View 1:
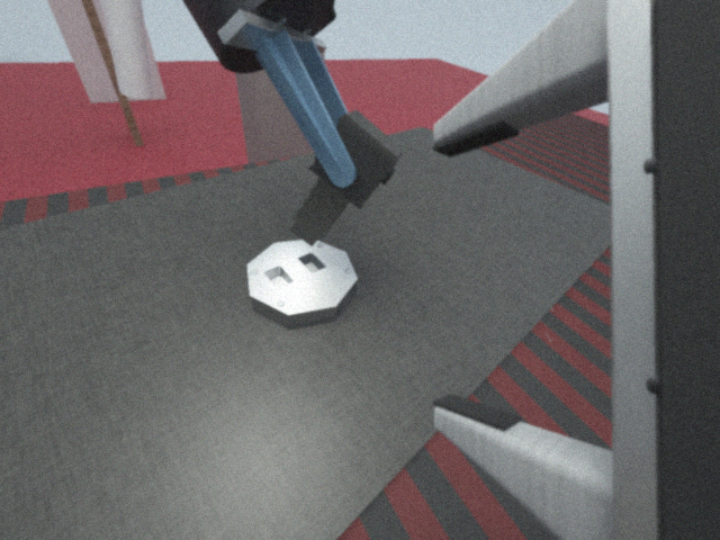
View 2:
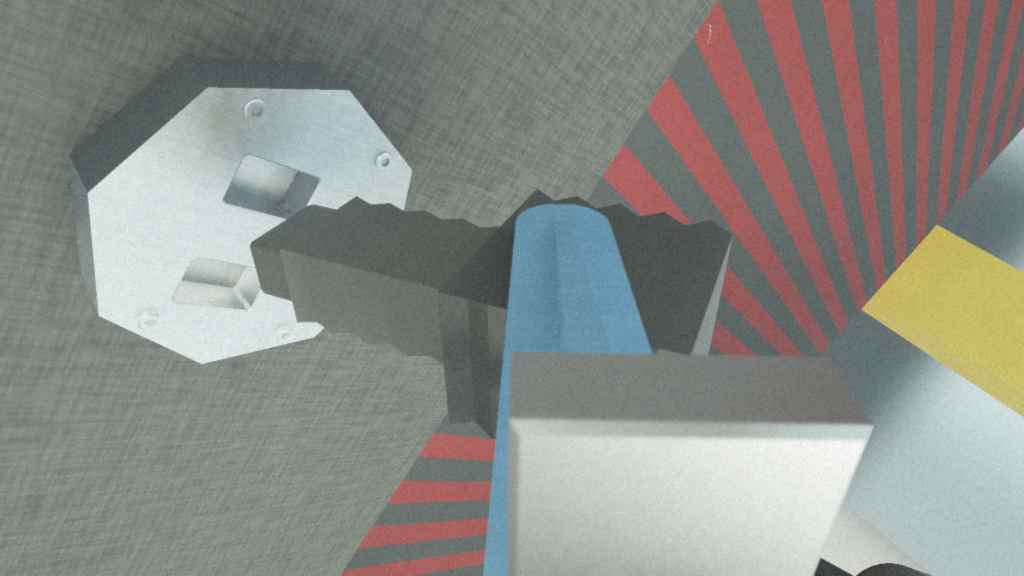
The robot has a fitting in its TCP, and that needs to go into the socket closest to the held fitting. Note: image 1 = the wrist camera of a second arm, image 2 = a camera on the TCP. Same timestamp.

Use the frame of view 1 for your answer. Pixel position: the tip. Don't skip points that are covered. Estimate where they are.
(303, 235)

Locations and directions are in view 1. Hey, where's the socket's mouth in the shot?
(311, 262)

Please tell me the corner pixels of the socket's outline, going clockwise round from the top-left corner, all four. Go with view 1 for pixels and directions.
(297, 258), (311, 252), (326, 266), (312, 273)

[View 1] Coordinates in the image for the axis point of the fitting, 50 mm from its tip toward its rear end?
(337, 187)

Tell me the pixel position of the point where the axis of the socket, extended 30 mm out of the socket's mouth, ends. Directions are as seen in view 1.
(311, 233)

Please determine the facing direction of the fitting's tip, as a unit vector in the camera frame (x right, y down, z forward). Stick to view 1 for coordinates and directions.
[-0.57, 0.63, 0.53]

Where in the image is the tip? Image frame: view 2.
(286, 246)

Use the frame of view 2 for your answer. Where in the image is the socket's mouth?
(274, 190)

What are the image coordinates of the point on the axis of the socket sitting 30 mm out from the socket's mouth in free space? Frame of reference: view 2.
(326, 254)

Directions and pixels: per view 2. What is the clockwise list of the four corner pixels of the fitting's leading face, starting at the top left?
(248, 243), (310, 203), (319, 249), (261, 292)

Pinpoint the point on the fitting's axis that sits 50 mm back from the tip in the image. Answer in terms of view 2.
(479, 295)

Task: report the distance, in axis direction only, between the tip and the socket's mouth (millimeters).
24.7 mm

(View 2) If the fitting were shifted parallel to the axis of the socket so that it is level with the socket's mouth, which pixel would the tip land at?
(246, 193)

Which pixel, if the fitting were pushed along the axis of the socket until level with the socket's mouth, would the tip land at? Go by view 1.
(304, 259)

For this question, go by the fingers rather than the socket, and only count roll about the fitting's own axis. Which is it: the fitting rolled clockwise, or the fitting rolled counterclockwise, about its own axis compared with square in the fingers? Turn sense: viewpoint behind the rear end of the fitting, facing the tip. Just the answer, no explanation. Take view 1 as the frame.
Counterclockwise

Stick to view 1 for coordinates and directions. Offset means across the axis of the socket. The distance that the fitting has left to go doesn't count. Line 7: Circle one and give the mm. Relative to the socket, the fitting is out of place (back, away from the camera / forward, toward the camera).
Back, away from the camera, 4.0 mm

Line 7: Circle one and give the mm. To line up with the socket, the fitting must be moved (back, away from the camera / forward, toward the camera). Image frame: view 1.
Forward, toward the camera, 4.0 mm

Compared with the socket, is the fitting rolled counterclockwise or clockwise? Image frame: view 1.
Counterclockwise

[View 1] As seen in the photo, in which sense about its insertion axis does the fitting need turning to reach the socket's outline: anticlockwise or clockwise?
clockwise

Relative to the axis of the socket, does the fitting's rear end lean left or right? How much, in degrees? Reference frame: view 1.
Right, 30°

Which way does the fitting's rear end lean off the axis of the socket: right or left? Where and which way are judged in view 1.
Right

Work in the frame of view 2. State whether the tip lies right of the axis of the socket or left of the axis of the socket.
Left

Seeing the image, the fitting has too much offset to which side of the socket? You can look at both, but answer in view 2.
The left
